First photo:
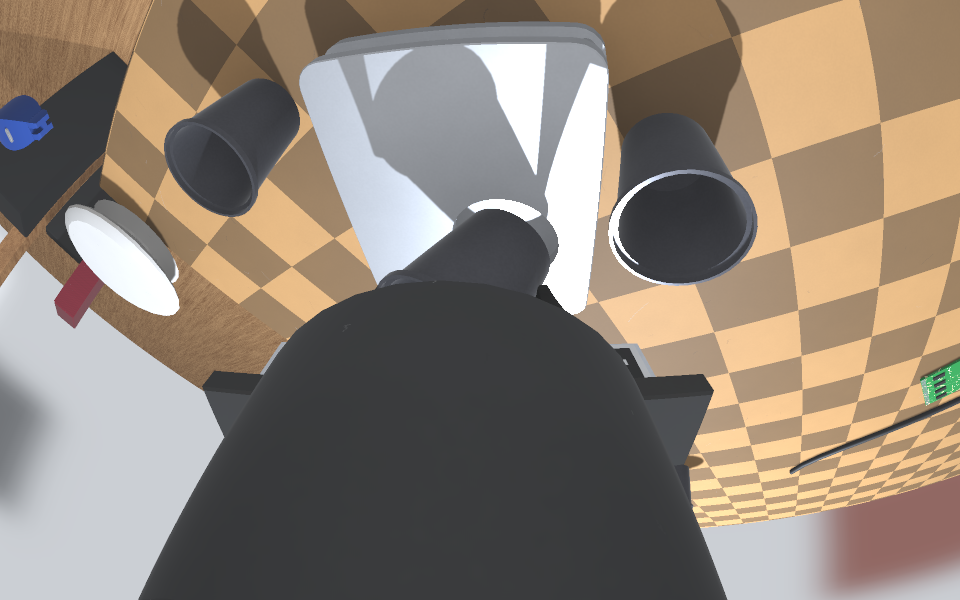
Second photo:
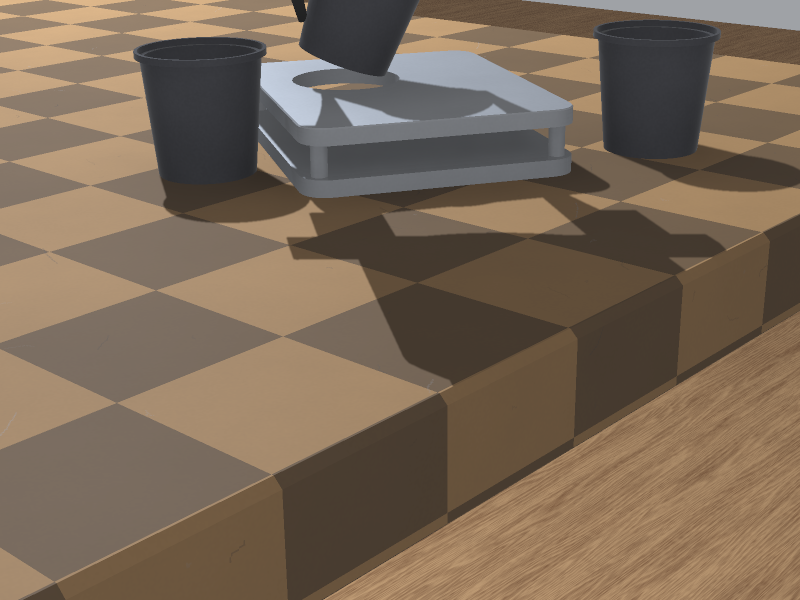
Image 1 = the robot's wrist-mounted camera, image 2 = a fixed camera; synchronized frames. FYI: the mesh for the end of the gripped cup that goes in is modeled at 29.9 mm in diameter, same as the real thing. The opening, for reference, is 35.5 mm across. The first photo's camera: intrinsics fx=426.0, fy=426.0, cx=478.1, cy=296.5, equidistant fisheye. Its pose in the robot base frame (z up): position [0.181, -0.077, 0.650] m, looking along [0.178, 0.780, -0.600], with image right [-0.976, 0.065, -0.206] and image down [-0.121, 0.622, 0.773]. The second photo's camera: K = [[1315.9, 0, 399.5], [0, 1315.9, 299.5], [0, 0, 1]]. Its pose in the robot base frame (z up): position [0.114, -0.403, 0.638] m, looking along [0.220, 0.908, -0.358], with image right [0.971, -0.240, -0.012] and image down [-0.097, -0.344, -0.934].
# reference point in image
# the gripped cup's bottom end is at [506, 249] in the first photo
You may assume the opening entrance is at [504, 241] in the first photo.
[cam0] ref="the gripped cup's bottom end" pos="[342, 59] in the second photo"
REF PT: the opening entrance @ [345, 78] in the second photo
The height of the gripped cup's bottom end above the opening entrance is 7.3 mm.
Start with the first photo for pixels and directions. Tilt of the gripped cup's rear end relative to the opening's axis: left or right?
Left

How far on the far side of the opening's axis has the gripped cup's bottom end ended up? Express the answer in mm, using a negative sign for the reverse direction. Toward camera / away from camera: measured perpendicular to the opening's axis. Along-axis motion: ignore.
-4.1

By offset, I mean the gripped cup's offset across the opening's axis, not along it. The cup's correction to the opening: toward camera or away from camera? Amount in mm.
Away from camera, 4.1 mm.

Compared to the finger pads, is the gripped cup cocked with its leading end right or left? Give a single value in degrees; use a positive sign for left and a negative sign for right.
-32

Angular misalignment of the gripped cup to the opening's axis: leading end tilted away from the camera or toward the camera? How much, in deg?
0°

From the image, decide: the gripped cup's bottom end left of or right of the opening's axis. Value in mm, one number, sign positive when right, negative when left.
1.0

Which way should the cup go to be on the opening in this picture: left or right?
left
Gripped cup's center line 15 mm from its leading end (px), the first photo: [480, 279]
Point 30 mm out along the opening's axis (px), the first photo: [487, 315]
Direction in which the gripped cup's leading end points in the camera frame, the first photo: [0.53, -0.64, 0.55]
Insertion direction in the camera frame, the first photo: [0.21, -0.77, 0.60]
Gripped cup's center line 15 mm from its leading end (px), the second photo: [357, 15]
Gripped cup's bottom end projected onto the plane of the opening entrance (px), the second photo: [343, 81]
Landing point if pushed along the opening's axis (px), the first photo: [509, 233]

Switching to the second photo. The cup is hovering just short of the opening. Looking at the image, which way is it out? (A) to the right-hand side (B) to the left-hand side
B
